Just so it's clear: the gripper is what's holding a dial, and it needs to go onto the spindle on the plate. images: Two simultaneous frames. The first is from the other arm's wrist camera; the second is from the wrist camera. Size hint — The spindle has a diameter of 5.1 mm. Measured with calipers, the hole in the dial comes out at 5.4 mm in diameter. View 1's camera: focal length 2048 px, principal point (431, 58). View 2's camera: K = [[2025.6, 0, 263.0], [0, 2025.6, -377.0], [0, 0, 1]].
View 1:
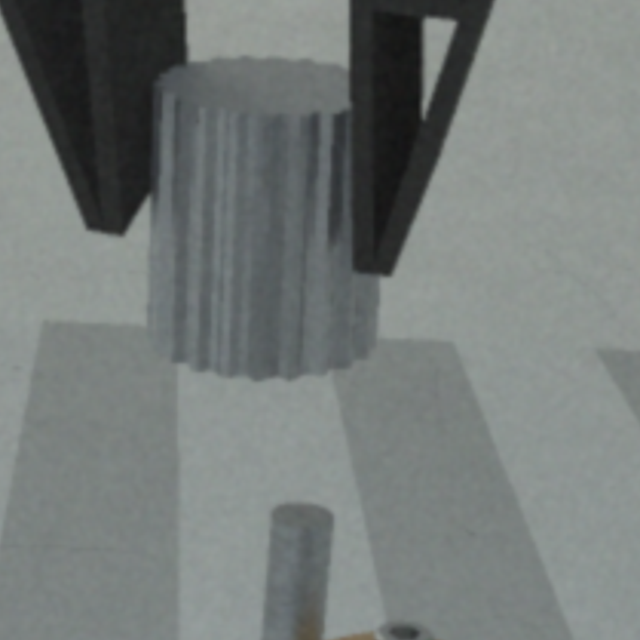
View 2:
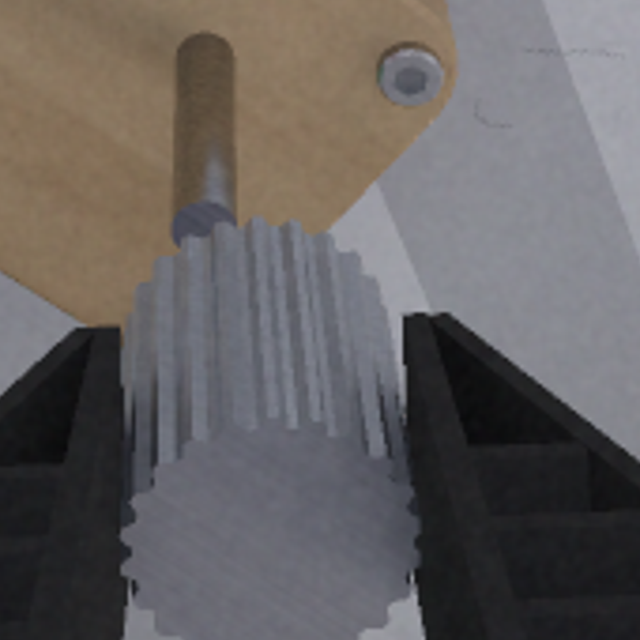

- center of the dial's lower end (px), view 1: (262, 336)
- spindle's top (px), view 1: (302, 515)
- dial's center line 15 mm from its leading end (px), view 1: (270, 152)
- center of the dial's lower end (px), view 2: (257, 331)
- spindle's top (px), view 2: (204, 230)
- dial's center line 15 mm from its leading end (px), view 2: (268, 483)
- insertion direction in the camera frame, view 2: [-0.02, -0.34, 0.94]
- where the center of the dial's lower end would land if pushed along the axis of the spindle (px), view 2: (252, 194)
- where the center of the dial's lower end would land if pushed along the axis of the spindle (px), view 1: (247, 521)
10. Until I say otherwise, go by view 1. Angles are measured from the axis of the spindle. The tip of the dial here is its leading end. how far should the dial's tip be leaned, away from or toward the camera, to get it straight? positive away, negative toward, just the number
-2.8°
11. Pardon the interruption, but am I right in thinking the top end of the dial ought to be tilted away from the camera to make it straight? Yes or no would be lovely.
Yes
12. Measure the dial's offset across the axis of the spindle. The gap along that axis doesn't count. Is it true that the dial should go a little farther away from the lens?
Yes
